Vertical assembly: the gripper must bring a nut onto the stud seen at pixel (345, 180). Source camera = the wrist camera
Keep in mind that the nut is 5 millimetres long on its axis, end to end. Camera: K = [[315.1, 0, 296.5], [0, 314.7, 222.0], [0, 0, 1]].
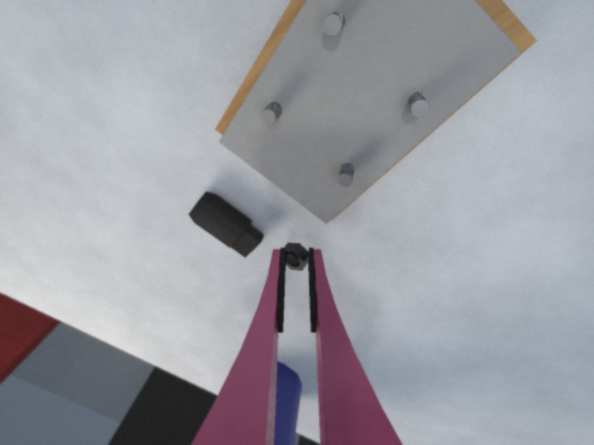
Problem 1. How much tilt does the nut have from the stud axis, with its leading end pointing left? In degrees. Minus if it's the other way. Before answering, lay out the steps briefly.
Leading end at (298, 251)
10 mm back along its center line: (285, 270)
If it were straight, that would be at (292, 270)
The difference has a component of 6.9 px left
At about 2.78 px/mm, that's 6.9 / 2.78 = 2.5 mm
Its back end leans asin(2.5 / 10) = 14° that way, so its leading end points right
Answer: -14
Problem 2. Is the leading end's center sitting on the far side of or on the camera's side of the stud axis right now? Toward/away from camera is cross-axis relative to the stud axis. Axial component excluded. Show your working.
Leading end at (298, 251), stud at (345, 180)
Gap along the axis ≈ 20.2 mm
Pushed straight on, it lands at (308, 221)
Its miss has a component of 48.6 px away from the camera
Scale that way ≈ 2.06 px/mm
Offset = 48.6 / 2.06 = 23.6 mm
Answer: far side
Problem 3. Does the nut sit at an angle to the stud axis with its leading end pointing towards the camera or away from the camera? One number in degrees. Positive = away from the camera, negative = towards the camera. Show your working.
Leading end at (298, 251)
10 mm back along its center line: (285, 270)
If it were straight, that would be at (292, 270)
The difference has a component of 2.7 px away from the camera
At about 1.94 px/mm, that's 2.7 / 1.94 = 1.4 mm
Its back end leans asin(1.4 / 10) = 8° that way, so its leading end points towards the camera
Answer: -8
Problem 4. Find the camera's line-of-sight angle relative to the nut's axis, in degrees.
53
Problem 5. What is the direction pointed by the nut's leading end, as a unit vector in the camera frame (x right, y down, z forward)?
[0.46, -0.60, 0.65]
